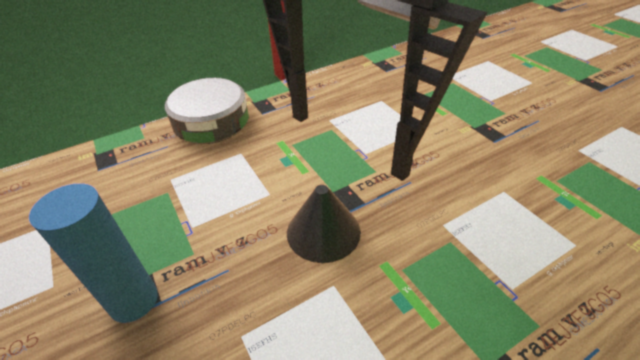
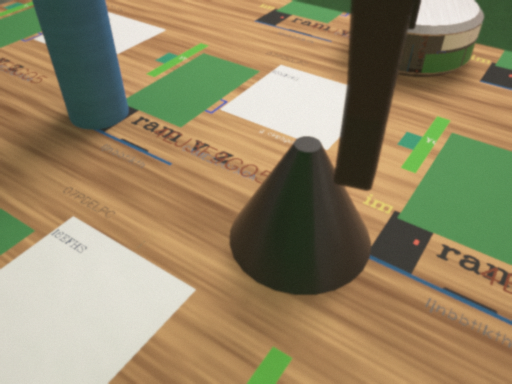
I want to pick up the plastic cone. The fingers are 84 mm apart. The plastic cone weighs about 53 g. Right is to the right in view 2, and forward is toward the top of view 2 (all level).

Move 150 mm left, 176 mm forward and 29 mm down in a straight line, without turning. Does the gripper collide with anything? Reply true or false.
true
